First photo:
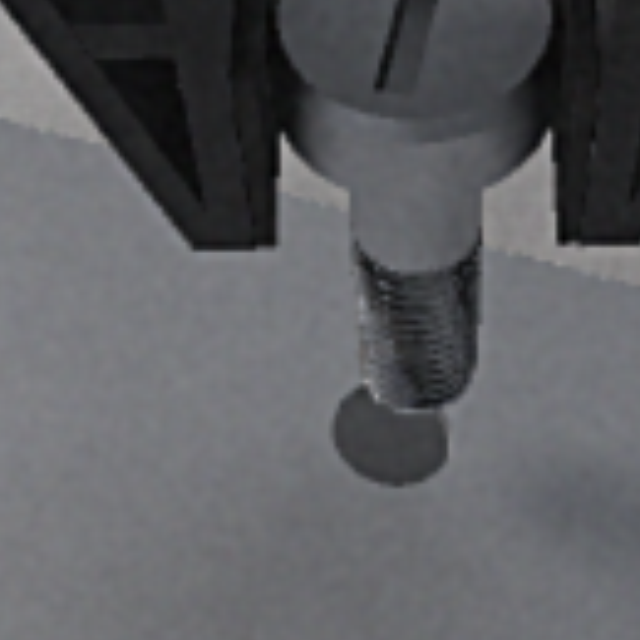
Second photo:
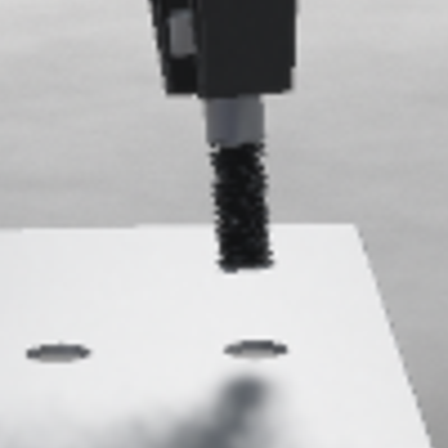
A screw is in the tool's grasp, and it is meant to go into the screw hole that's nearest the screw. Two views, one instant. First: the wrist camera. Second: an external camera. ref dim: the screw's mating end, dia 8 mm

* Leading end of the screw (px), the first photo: (417, 366)
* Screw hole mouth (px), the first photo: (392, 432)
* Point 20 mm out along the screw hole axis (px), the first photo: (440, 275)
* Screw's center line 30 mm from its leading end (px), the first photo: (415, 70)
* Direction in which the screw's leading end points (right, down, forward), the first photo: [0.02, 0.45, 0.89]
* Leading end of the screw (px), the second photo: (246, 268)
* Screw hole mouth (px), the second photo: (256, 349)
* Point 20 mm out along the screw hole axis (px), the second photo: (255, 204)
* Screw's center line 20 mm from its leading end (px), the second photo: (234, 117)
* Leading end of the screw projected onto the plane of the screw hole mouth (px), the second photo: (246, 350)
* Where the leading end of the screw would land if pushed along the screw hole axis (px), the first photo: (392, 448)
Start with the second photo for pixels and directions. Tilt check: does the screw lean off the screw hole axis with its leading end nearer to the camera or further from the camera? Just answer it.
Nearer
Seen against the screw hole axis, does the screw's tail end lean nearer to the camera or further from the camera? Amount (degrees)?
Further, 9°
